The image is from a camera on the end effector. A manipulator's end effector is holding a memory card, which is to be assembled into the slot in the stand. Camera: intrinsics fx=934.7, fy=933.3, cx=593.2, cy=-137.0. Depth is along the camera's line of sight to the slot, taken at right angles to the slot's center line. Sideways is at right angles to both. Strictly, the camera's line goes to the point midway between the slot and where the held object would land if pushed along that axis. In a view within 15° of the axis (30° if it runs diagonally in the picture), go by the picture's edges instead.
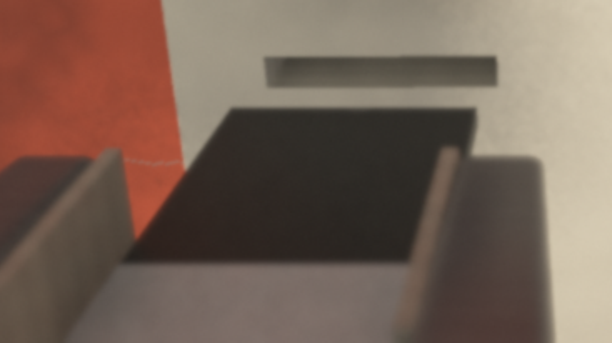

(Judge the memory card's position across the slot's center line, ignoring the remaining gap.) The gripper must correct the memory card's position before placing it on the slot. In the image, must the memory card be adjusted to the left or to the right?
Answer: To the right
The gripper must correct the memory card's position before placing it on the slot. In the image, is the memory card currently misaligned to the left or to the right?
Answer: To the left
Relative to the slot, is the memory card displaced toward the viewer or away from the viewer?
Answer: Toward the viewer
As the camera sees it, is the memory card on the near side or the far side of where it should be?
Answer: the near side
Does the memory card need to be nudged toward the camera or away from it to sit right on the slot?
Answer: Away from it
